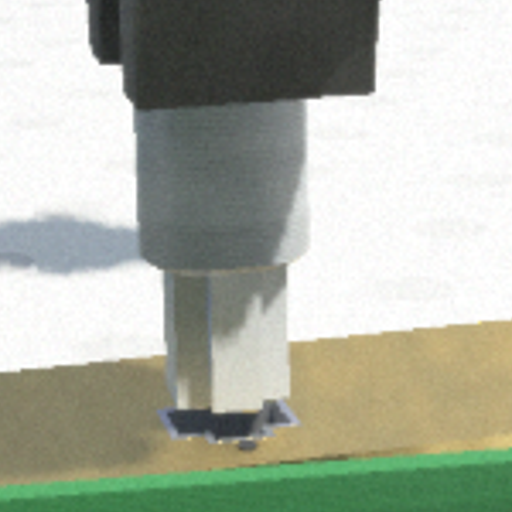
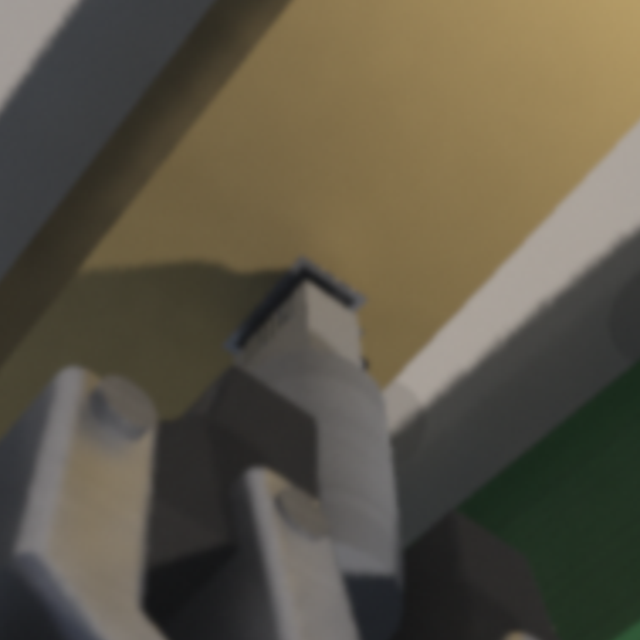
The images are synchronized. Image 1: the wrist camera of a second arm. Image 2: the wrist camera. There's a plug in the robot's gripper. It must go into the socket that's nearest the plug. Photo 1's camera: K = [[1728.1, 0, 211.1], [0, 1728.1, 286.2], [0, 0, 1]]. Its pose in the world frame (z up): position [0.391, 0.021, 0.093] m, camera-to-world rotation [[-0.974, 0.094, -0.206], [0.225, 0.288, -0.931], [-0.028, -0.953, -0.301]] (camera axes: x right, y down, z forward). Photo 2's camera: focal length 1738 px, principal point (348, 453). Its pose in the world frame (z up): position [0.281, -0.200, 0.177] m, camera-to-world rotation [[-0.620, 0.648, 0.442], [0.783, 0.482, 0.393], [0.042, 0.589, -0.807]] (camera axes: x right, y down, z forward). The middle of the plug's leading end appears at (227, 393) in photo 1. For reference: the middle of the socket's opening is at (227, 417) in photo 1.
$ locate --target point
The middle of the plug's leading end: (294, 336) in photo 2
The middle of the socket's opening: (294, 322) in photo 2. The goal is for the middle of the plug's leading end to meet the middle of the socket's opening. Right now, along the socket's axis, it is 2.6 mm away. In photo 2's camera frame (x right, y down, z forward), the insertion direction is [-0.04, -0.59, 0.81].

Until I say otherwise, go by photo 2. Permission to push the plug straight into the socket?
Yes. It's lined up and straight, so guide it straight in.
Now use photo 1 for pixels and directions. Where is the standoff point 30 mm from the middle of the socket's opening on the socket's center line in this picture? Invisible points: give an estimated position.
(219, 133)
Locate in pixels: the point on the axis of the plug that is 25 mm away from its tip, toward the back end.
(221, 156)
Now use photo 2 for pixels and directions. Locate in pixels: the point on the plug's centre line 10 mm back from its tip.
(297, 391)
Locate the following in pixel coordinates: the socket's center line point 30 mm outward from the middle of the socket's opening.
(300, 502)
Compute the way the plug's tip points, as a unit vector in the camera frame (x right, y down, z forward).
[-0.05, -0.59, 0.81]
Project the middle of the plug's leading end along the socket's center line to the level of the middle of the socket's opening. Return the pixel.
(294, 322)
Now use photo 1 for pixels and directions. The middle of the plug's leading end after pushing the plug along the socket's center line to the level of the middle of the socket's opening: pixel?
(227, 417)
